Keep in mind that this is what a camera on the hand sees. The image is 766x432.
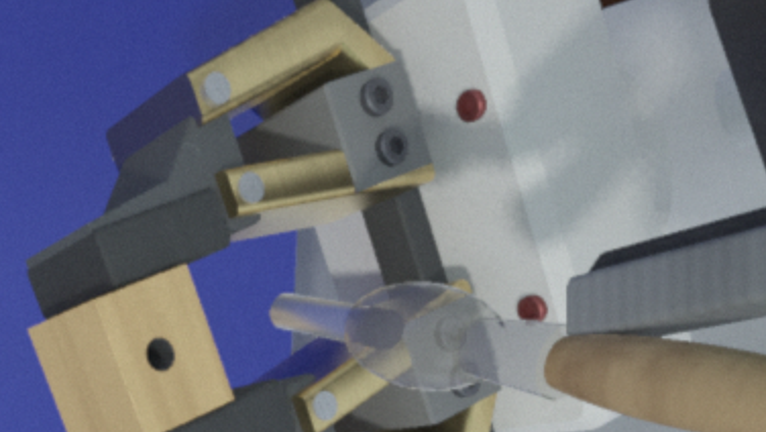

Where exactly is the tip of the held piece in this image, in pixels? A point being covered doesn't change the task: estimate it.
(283, 310)

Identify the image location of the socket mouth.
(160, 354)

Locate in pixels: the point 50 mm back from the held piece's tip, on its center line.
(656, 379)

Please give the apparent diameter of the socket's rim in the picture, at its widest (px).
32 px

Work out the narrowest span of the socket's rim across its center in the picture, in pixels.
26 px

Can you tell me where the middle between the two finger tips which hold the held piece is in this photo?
(589, 403)

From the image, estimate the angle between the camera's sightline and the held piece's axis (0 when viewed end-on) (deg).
39.5 degrees

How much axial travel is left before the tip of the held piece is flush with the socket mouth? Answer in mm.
22.8 mm

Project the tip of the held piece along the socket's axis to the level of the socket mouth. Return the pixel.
(180, 343)

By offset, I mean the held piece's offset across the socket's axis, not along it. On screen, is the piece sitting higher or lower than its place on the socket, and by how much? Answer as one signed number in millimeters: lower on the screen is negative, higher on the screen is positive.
+0.6 mm

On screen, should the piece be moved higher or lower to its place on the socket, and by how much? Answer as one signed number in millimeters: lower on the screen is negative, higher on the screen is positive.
-0.6 mm

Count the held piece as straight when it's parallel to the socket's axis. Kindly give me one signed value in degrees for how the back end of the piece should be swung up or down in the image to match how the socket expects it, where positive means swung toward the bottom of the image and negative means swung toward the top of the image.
-17.8°

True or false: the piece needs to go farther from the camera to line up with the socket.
False

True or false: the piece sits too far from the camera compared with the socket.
True
